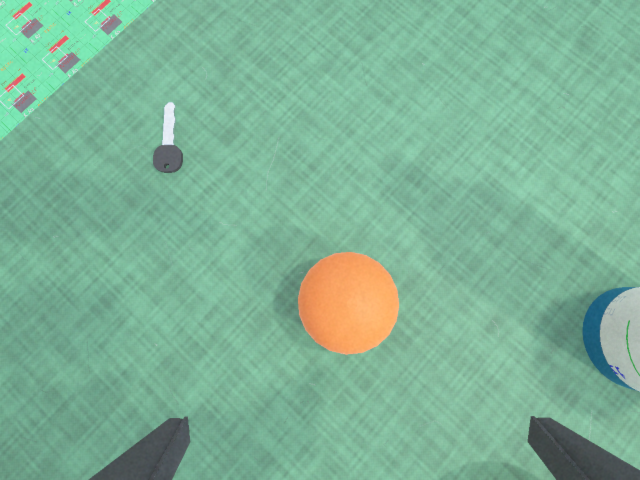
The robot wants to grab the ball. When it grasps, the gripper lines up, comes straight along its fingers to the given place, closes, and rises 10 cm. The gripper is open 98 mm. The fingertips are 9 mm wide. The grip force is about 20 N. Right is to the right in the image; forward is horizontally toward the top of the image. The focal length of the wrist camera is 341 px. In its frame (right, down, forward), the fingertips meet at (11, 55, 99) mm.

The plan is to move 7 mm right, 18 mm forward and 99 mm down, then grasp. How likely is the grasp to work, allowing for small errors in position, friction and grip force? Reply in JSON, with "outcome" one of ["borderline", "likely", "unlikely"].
{"outcome": "borderline"}

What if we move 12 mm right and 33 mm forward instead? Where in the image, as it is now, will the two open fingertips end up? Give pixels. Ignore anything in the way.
(234, 313) and (557, 312)

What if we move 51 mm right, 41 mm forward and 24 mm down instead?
(355, 288) and (616, 286)

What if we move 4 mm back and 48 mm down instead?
(232, 395) and (462, 395)

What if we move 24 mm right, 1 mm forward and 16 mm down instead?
(279, 408) and (571, 407)

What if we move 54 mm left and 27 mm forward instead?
(16, 333) and (339, 332)

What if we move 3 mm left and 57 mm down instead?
(231, 379) and (446, 378)
